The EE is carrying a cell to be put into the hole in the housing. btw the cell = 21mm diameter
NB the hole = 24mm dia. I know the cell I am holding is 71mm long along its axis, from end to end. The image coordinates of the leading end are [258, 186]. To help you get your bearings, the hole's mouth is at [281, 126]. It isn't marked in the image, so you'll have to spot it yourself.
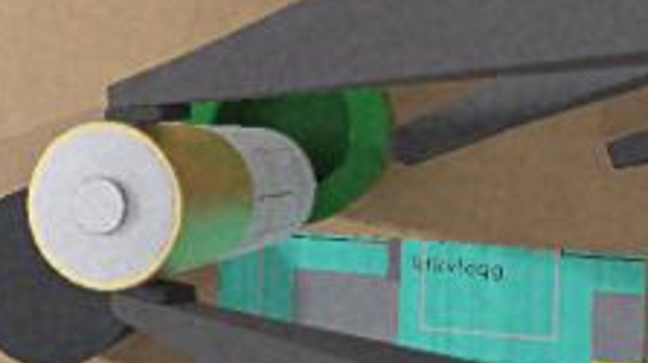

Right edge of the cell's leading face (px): [316, 187]
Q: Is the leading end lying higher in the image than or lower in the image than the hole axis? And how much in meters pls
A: 0.0107 m lower
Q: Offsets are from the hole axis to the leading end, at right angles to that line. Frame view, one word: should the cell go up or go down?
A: up
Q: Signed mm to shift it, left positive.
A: -4.0 mm
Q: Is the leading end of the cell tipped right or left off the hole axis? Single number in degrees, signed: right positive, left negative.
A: 7
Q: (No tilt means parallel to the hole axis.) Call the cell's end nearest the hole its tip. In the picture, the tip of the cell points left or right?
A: right
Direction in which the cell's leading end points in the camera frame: [0.43, 0.04, 0.90]
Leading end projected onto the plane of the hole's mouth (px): [259, 186]
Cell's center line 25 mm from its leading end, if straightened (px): [234, 193]
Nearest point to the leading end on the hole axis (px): [280, 126]
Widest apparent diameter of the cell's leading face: 118 px
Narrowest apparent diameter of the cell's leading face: 114 px
